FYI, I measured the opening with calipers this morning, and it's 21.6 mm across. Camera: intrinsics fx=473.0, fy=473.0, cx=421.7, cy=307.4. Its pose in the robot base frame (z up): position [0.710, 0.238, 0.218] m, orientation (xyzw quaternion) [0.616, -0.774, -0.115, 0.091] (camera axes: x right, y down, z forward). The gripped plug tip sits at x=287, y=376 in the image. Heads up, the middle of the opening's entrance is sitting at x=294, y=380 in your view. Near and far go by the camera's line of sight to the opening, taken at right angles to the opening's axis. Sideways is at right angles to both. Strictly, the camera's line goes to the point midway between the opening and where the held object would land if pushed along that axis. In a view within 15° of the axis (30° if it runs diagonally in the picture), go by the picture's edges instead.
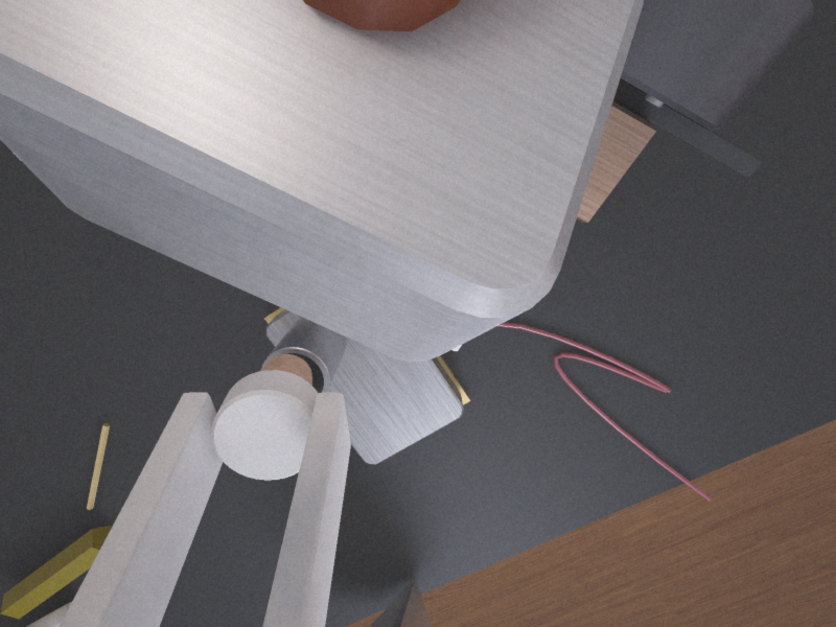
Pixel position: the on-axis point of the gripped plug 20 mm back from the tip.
x=276, y=407
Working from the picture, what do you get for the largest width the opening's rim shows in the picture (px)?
59
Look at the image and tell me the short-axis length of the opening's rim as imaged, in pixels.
52
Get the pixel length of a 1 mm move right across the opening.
2.7
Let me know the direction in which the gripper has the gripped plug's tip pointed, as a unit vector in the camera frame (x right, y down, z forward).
[-0.11, -0.34, 0.93]
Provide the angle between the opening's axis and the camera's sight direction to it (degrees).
29
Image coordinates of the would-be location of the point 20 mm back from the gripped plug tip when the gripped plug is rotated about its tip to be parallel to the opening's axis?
x=269, y=404
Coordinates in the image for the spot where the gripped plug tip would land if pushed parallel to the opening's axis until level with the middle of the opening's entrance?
x=294, y=365
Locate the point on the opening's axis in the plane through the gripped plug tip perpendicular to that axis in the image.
x=288, y=391
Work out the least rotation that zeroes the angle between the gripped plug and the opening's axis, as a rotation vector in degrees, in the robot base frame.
[-5, 5, 0]
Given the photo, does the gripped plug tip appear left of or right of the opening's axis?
left
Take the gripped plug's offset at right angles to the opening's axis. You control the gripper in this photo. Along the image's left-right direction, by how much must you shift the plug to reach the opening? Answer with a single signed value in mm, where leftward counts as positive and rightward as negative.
-3.0 mm
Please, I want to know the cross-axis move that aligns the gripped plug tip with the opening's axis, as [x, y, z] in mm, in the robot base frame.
[-5.7, 1.5, 0.0]
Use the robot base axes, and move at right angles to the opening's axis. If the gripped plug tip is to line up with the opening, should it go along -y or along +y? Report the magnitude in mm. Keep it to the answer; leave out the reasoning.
1.5 mm +y
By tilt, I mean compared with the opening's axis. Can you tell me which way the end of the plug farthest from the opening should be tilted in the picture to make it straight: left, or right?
Left
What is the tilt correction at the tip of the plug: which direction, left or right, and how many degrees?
Right, 7°
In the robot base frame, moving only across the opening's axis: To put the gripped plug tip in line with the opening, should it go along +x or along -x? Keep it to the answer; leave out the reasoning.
-x
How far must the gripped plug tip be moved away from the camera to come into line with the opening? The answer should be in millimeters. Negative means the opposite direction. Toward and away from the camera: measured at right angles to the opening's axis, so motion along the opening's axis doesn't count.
5.1
